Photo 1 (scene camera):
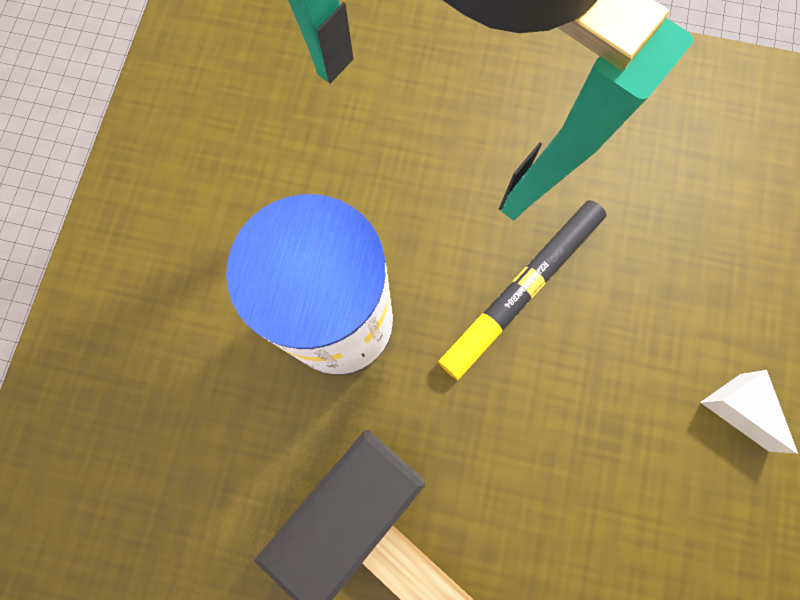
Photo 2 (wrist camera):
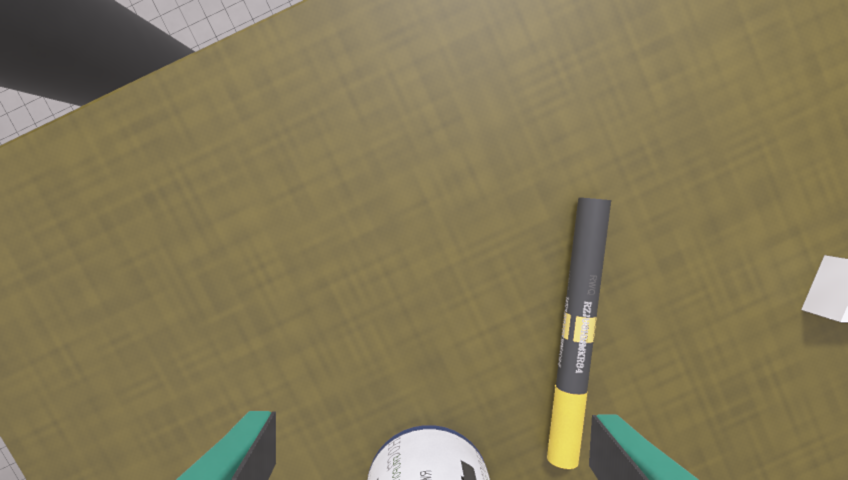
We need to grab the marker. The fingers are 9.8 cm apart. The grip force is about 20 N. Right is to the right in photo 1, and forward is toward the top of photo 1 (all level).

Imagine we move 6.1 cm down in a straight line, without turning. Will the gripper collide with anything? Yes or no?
No
